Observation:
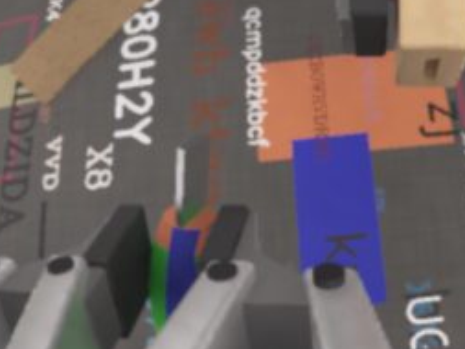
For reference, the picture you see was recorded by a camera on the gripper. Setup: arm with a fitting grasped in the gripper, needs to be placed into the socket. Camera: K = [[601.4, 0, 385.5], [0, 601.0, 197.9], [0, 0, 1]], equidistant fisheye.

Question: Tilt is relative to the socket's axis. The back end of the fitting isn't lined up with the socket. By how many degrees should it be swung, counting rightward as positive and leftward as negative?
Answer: +5.7°
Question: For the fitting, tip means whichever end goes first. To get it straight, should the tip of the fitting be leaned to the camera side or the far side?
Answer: Lean it 33.7° to the far side.
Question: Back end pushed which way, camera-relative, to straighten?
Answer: Toward the camera.
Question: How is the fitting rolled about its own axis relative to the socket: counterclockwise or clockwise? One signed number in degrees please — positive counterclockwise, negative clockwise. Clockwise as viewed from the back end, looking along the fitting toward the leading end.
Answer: +9.8
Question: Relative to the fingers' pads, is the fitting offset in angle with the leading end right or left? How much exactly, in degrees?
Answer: right, 9.7 degrees
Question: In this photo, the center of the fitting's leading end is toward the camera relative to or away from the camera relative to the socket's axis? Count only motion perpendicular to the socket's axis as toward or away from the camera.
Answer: away
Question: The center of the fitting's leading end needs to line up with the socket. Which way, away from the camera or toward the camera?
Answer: toward
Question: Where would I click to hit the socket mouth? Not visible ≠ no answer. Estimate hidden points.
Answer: (430, 69)
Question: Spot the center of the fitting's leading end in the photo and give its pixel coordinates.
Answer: (193, 141)
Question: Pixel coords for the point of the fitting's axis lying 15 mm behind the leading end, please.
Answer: (190, 220)
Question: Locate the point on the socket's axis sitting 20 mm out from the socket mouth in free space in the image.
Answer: (432, 208)
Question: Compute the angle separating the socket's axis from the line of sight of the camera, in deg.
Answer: 70.7 degrees
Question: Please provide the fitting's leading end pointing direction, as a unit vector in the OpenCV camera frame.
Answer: [0.18, -0.89, -0.43]
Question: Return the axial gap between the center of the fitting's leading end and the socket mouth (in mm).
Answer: 7.8 mm
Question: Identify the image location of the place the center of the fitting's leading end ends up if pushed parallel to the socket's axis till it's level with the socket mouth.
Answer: (196, 95)
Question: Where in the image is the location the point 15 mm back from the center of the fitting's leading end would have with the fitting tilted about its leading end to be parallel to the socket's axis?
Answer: (189, 232)
